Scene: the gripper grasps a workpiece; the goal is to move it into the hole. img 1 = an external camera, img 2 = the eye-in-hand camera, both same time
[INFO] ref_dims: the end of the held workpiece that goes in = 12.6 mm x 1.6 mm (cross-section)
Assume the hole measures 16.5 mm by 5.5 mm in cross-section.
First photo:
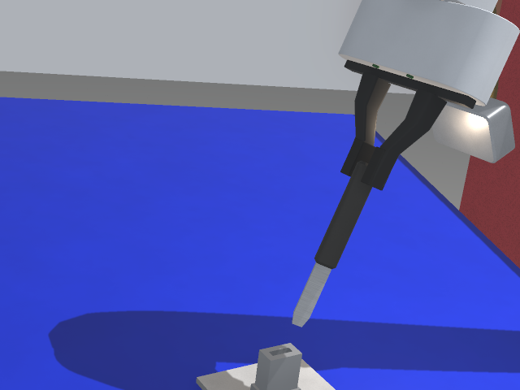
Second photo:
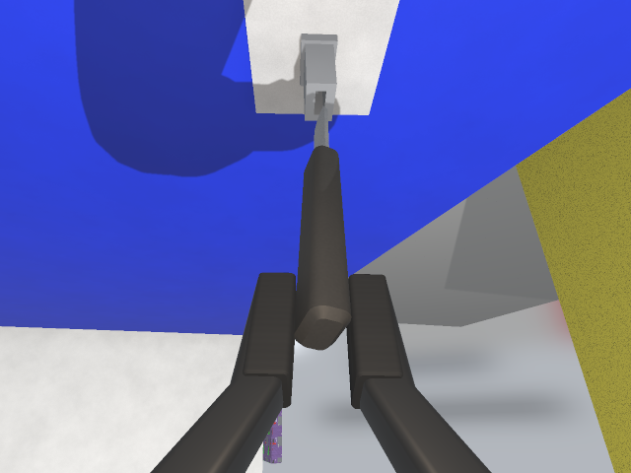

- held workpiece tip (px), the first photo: (296, 325)
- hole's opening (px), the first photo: (280, 351)
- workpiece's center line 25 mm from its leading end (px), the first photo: (311, 293)
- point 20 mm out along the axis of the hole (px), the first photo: (284, 326)
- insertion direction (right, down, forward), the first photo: [-0.11, 0.93, 0.36]
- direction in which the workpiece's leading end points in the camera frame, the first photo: [-0.41, 0.91, 0.07]
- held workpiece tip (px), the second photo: (320, 113)
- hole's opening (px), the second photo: (319, 103)
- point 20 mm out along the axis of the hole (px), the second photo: (321, 133)
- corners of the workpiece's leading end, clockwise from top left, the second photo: (323, 105), (324, 106), (318, 121), (317, 120)
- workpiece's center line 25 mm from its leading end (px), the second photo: (320, 137)
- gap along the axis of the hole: 18 mm
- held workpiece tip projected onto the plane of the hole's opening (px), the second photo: (319, 85)
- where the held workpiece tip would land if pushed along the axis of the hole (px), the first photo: (293, 347)

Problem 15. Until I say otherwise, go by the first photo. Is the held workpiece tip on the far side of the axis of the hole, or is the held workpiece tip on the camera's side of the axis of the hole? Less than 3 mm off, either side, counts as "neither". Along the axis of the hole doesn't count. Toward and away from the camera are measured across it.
far side

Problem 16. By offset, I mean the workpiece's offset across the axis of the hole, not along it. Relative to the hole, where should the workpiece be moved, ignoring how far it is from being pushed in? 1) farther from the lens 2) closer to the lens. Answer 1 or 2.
2

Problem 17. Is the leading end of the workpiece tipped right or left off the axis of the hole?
left

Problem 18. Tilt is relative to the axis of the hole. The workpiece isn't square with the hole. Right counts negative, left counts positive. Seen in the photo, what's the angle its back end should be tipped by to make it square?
16°

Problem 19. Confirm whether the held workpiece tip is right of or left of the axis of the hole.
right

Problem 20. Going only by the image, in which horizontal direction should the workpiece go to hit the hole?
Leftward

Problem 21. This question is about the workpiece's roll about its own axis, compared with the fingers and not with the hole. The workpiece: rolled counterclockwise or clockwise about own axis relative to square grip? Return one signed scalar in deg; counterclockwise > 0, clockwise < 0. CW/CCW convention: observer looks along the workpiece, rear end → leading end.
-20

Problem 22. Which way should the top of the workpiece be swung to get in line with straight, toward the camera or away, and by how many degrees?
Toward the camera, 18°

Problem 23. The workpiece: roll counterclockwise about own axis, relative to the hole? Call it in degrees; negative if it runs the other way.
-18

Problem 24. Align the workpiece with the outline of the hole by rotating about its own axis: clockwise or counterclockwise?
counterclockwise

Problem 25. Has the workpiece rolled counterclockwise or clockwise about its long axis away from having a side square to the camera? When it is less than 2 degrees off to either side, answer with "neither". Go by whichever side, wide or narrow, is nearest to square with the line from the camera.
counterclockwise

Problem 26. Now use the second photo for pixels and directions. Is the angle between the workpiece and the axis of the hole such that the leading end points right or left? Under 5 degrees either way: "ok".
ok

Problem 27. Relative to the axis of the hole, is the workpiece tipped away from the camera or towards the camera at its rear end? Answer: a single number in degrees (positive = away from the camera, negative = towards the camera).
-24
